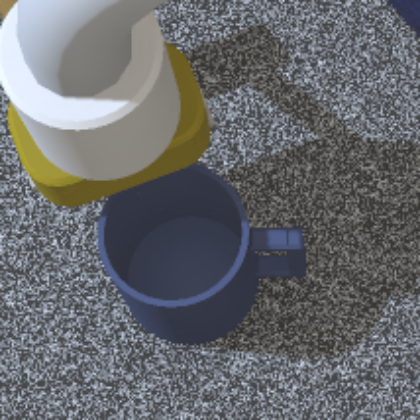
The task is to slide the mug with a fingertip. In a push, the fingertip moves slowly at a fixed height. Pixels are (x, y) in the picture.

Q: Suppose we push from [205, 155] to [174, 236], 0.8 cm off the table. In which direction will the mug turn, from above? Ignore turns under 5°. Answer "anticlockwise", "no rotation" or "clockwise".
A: anticlockwise
